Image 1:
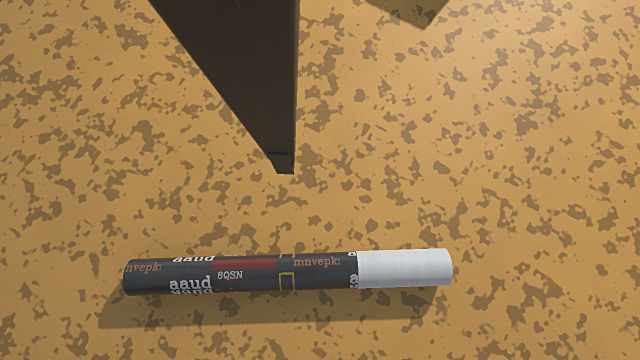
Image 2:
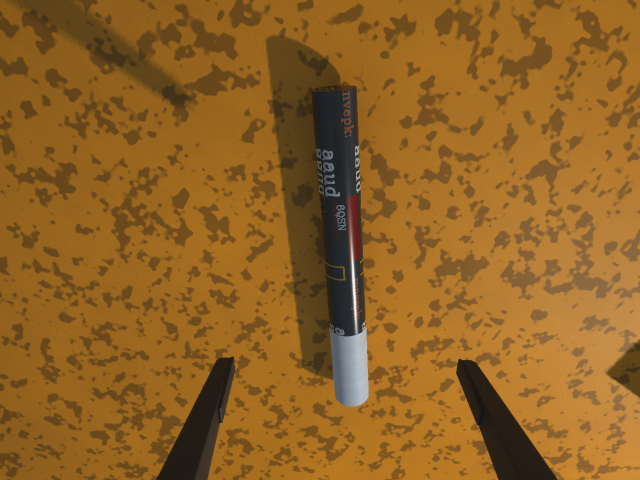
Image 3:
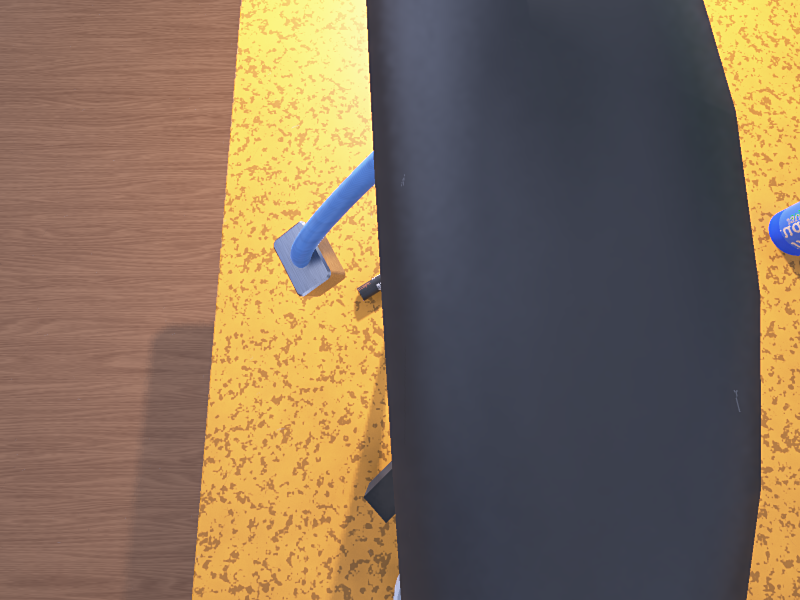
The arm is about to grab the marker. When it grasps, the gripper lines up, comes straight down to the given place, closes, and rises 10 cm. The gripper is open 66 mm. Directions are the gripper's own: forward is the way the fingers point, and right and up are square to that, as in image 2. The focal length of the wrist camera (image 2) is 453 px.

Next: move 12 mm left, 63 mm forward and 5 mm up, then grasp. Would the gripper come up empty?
No.

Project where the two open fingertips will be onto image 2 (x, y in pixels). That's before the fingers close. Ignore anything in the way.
[229, 252] and [387, 254]

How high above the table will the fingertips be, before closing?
5 mm

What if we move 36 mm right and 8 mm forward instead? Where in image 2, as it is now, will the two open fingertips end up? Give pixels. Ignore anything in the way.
[355, 347] and [565, 349]
